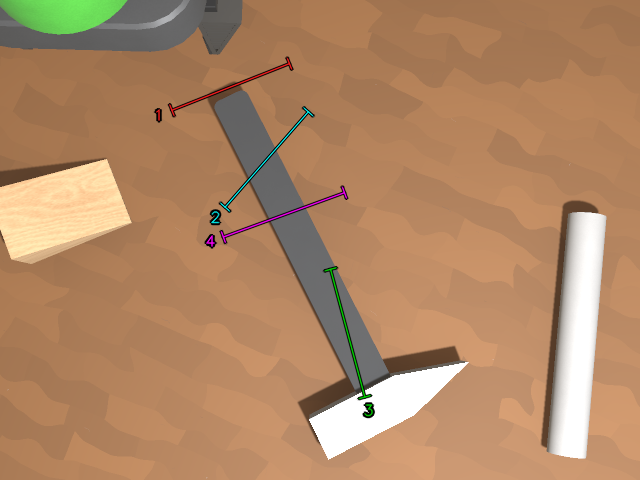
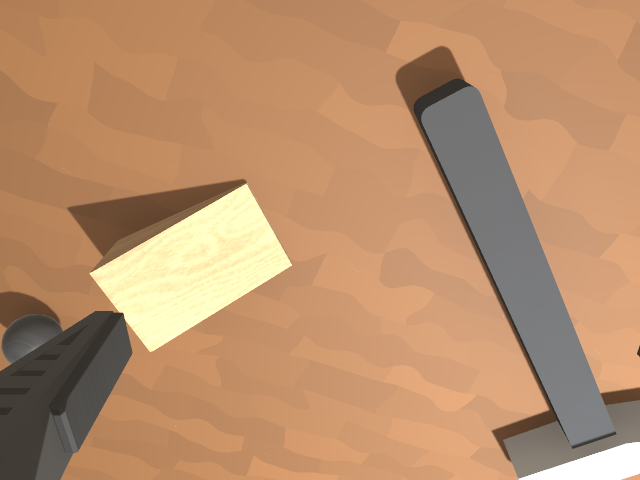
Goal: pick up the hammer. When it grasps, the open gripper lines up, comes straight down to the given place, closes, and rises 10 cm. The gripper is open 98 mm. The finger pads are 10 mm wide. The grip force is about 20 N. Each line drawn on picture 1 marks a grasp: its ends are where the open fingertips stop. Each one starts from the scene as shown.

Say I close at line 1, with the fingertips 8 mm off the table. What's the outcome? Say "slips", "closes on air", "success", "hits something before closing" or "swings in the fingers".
closes on air

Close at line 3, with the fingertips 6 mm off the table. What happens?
A finger hits the hammer on the way in.
